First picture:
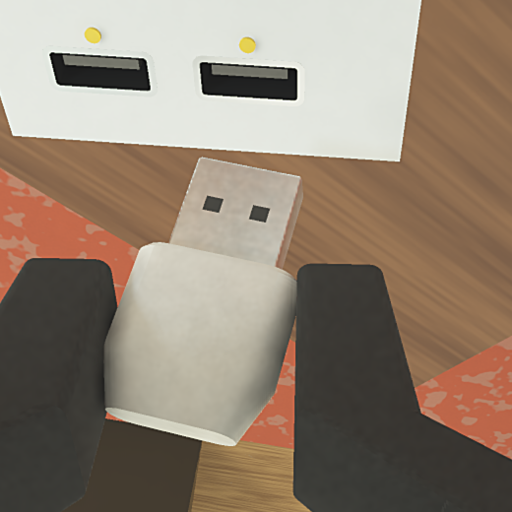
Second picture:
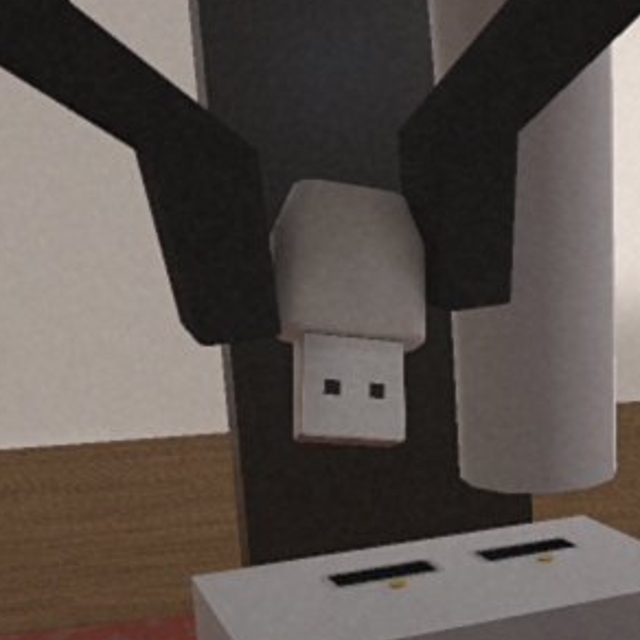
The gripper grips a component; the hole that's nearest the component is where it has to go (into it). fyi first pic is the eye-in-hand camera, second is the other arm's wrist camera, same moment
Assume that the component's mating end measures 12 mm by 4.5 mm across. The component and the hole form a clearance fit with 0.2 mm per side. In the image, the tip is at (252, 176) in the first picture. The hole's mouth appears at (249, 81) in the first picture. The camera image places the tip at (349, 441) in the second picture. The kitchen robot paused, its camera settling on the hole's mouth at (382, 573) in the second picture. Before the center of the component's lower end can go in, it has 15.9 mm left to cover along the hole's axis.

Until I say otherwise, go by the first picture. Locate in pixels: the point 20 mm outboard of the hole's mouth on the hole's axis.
(225, 184)
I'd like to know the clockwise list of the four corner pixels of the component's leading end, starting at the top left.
(199, 155), (302, 175), (303, 196), (205, 176)
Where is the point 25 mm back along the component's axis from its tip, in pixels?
(185, 381)
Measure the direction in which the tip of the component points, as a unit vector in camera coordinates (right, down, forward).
[0.24, -0.89, 0.40]
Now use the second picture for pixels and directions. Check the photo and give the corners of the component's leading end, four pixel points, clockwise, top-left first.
(292, 441), (302, 434), (404, 441), (392, 447)
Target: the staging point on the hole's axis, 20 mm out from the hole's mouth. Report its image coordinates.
(372, 406)
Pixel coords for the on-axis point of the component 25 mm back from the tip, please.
(349, 233)
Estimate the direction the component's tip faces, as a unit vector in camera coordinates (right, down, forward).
[0.02, 0.99, -0.13]
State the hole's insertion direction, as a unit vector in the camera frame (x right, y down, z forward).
[0.02, 0.97, 0.23]
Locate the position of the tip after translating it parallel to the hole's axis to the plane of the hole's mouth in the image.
(358, 572)
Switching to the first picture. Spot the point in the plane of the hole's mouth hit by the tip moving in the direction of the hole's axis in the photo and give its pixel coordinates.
(268, 96)
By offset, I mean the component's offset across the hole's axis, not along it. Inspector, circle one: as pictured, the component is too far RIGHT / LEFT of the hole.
Right
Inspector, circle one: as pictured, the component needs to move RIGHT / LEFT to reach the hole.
Left
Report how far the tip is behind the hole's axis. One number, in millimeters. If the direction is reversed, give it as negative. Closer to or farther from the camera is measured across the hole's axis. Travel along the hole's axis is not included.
1.5
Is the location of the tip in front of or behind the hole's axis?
Behind
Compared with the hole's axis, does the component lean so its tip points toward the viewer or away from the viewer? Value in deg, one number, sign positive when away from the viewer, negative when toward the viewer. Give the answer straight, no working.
-20
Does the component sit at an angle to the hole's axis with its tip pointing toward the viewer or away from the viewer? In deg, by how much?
Toward, 20°
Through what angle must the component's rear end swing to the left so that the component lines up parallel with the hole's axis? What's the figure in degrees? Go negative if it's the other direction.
-5
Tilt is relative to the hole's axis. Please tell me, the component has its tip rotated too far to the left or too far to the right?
Too far to the right.
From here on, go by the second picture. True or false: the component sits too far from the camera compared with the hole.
True
